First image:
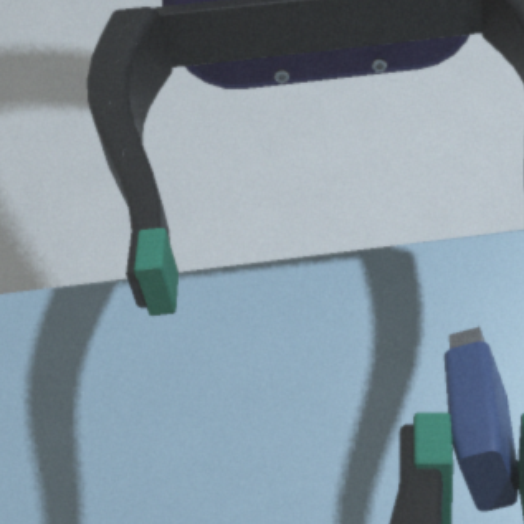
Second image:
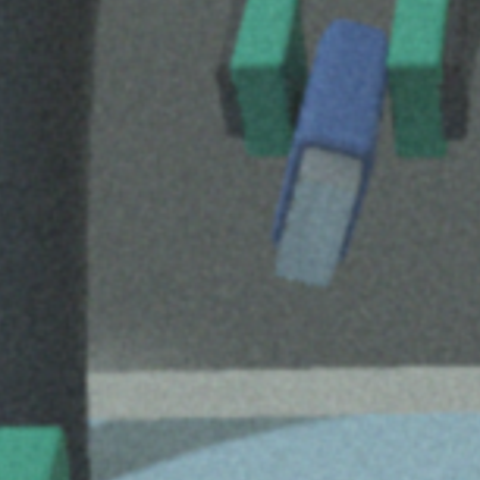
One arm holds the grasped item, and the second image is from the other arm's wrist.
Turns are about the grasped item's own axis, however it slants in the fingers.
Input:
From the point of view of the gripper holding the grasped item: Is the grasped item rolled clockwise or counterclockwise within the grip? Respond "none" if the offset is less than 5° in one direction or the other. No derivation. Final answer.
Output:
Counterclockwise

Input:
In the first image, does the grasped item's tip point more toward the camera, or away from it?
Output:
Away

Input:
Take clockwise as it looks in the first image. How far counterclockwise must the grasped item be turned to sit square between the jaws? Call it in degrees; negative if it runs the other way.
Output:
-18.0
